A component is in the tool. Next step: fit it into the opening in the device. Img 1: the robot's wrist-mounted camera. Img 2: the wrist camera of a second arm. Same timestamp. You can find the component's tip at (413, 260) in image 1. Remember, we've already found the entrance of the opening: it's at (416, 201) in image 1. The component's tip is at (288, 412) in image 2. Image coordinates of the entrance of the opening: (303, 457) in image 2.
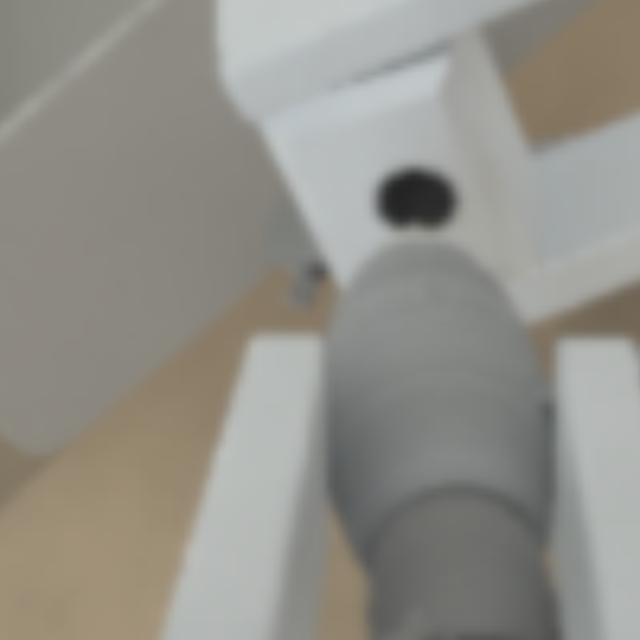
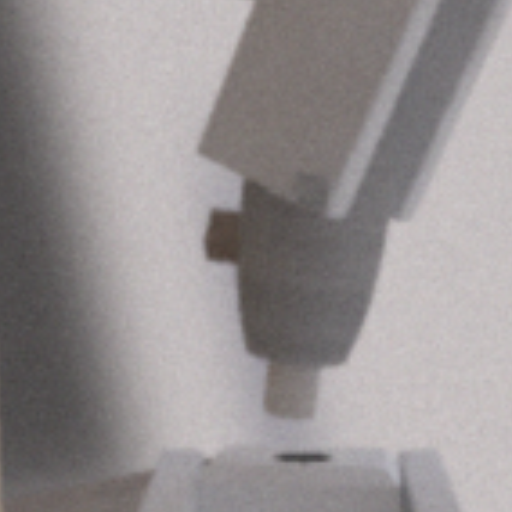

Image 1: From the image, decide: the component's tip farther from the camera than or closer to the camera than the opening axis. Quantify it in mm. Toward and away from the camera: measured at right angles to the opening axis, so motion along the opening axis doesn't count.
2.1 mm farther
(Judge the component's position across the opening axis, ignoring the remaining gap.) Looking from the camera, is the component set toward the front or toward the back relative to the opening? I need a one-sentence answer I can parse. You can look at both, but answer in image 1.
It is set toward the back.
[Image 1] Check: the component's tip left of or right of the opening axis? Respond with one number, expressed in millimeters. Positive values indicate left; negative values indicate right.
0.1
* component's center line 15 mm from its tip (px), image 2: (304, 291)
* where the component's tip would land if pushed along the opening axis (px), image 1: (414, 220)
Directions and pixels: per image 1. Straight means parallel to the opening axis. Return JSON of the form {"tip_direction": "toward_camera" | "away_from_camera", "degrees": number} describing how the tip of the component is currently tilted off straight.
{"tip_direction": "away_from_camera", "degrees": 10}
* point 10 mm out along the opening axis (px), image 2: (303, 376)
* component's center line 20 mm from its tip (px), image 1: (430, 388)
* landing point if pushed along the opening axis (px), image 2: (288, 456)
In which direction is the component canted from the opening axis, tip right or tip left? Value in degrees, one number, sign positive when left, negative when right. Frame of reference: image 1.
5
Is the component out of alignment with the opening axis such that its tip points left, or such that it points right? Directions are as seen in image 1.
left
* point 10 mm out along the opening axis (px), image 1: (414, 276)
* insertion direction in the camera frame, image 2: [-0.01, 0.98, 0.18]
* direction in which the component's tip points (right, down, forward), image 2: [-0.13, 0.94, 0.32]
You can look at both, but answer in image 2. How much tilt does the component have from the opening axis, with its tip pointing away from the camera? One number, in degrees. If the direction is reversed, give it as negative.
8
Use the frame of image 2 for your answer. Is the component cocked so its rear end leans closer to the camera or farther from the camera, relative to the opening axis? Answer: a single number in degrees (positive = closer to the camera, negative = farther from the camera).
8
